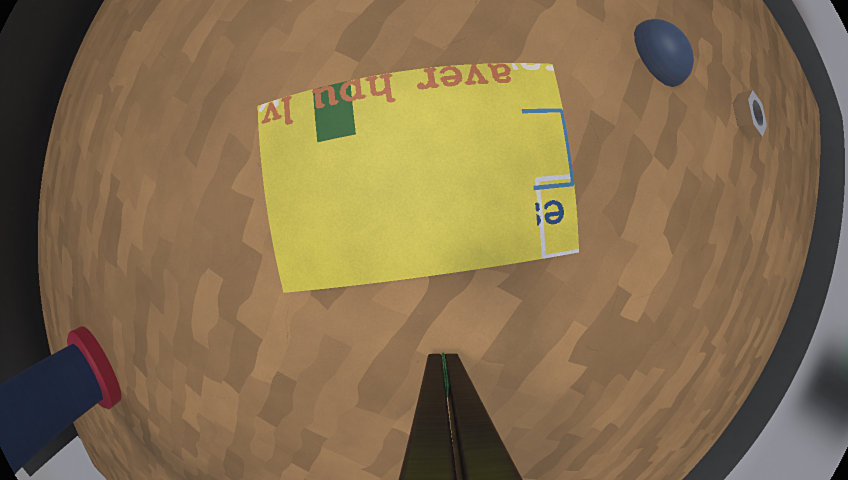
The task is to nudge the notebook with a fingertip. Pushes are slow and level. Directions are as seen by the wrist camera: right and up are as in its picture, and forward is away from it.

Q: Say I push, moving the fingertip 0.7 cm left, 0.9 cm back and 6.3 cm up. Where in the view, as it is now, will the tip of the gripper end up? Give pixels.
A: [427, 223]

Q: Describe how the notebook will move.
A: It slides along with almost no turn.
